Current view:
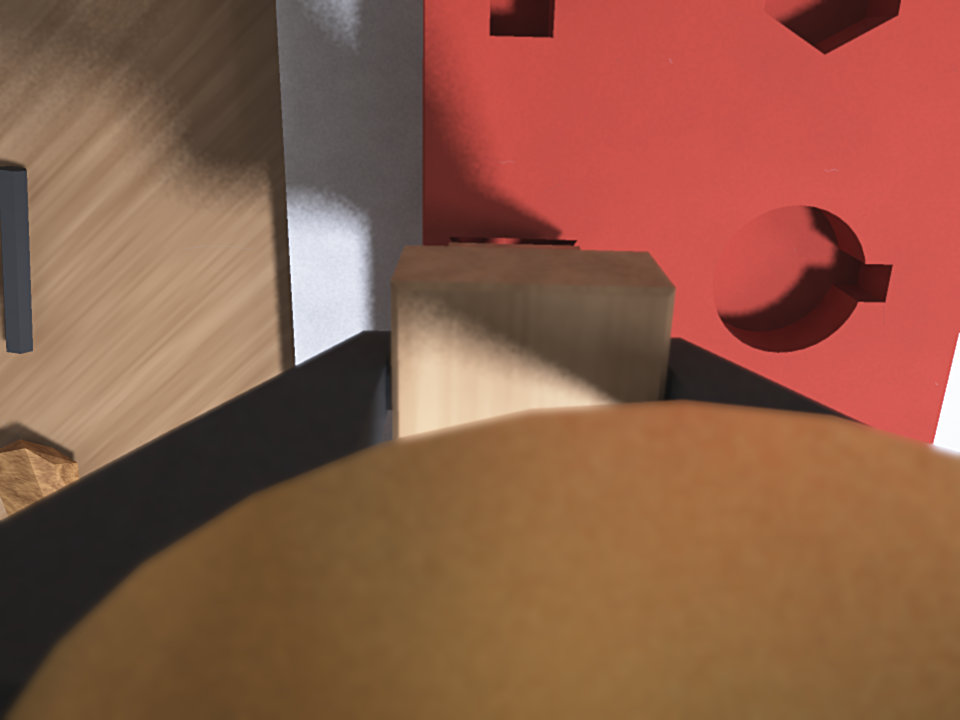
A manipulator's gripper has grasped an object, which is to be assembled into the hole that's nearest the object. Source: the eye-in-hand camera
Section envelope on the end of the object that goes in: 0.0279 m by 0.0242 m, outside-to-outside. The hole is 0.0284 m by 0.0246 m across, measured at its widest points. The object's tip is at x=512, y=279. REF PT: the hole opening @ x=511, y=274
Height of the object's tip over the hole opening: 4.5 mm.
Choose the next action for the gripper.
It's lined up and straight, so guide it straight in.
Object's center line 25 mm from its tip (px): x=516, y=313
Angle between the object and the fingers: 1°
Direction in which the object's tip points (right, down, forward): [0.01, -0.35, 0.94]
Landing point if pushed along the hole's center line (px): x=512, y=274
